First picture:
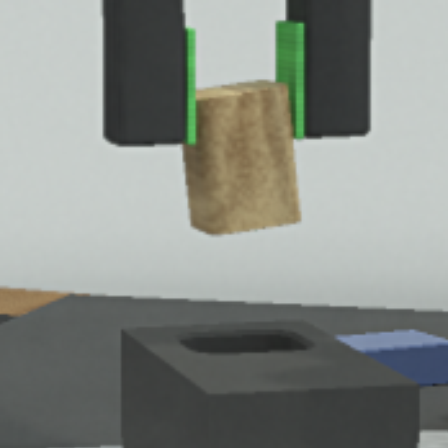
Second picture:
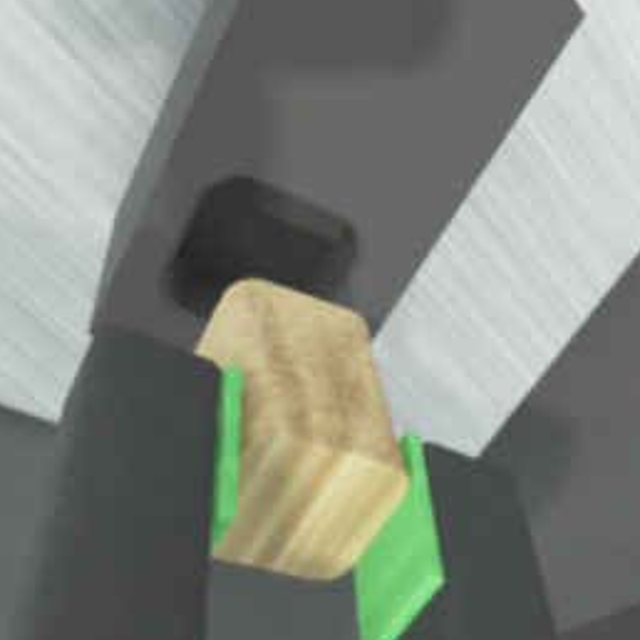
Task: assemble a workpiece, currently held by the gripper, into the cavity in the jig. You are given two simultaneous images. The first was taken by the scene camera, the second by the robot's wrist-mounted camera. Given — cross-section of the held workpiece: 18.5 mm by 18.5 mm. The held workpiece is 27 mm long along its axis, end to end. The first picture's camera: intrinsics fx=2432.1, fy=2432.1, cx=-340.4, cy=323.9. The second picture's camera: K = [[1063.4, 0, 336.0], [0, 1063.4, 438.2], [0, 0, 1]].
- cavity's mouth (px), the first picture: [243, 341]
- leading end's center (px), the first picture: [245, 223]
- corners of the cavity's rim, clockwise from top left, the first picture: [171, 334], [284, 328], [319, 348], [200, 354]
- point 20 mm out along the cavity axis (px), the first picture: [243, 241]
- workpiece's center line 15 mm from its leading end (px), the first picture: [237, 148]
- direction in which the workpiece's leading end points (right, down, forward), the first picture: [0.15, 0.97, 0.17]
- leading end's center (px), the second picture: [275, 354]
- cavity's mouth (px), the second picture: [261, 270]
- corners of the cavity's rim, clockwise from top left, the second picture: [219, 166], [373, 236], [298, 360], [153, 302]
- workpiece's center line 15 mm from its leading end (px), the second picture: [288, 437]
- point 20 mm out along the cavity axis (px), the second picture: [260, 352]
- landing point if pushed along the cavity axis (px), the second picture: [274, 254]
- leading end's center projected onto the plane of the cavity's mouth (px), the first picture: [245, 344]
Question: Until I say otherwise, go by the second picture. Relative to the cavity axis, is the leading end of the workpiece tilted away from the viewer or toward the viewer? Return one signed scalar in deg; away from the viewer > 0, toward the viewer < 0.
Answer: -3
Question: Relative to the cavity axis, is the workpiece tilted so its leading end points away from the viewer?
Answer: no
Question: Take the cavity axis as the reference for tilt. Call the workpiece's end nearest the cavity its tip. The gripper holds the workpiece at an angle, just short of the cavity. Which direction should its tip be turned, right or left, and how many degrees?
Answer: Right, 6 degrees
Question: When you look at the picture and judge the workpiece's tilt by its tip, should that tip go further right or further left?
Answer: The tip should go further right.
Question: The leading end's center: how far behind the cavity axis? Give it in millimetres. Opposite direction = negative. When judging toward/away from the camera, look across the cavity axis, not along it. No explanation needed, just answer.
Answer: -2.6
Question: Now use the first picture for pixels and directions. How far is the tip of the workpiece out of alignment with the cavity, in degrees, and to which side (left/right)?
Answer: 6 degrees, right
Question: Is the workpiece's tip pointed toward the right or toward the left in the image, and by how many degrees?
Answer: Toward the right, 6°
